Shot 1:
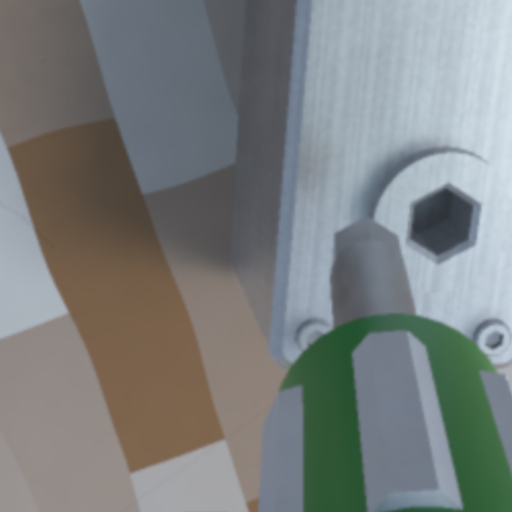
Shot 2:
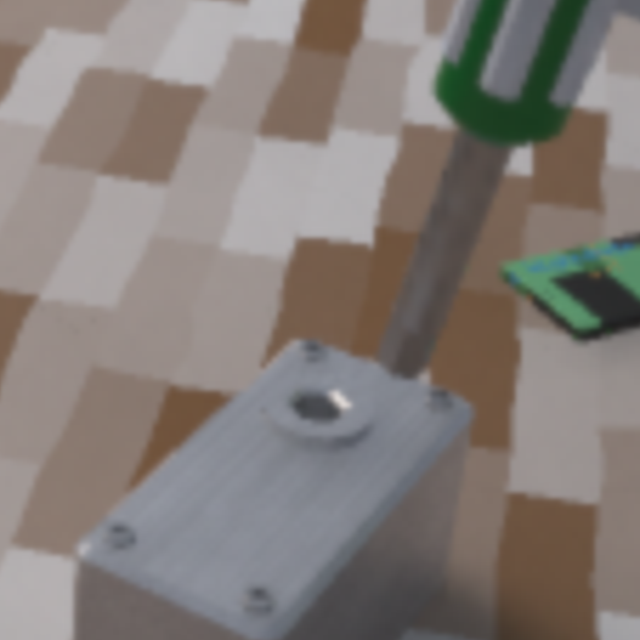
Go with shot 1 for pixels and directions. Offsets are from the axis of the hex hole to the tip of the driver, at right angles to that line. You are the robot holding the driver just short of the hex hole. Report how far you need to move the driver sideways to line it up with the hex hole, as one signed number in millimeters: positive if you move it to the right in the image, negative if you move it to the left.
+13.4 mm

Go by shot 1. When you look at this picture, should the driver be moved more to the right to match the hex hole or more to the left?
right

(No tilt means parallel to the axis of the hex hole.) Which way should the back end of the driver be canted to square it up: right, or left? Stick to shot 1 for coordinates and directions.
It should be canted right.

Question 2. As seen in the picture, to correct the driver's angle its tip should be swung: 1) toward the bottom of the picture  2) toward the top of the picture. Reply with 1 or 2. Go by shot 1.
2

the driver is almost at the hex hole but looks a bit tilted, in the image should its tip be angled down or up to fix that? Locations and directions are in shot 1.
its tip should be angled up.

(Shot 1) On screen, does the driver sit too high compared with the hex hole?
Yes

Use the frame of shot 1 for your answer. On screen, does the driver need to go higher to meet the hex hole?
No
